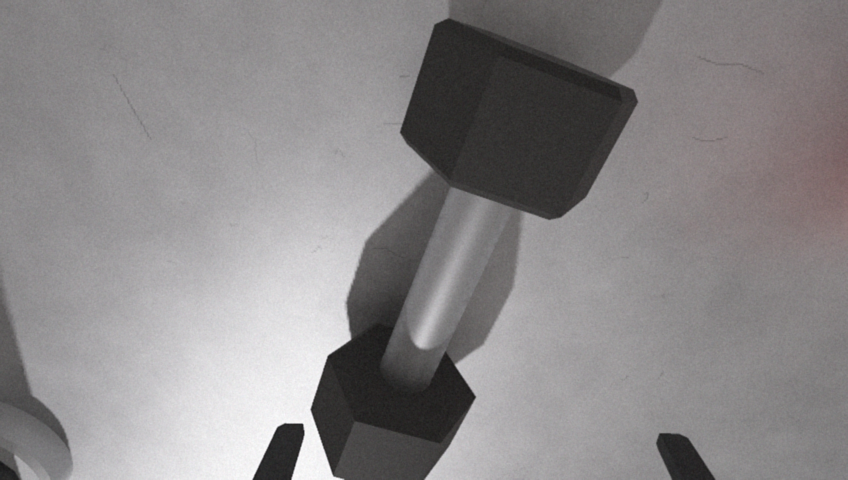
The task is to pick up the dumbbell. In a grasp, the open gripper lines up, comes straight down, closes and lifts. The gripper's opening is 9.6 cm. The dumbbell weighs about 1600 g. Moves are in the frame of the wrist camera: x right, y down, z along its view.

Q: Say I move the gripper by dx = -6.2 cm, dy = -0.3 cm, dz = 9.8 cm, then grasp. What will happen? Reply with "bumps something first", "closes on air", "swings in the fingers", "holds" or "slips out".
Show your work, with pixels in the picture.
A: Open fingertips: (227, 341) and (426, 345)
Their height above the table: 1.5 cm
Way in: a finger hits the dumbbell at (425, 379).
Answer: bumps something first
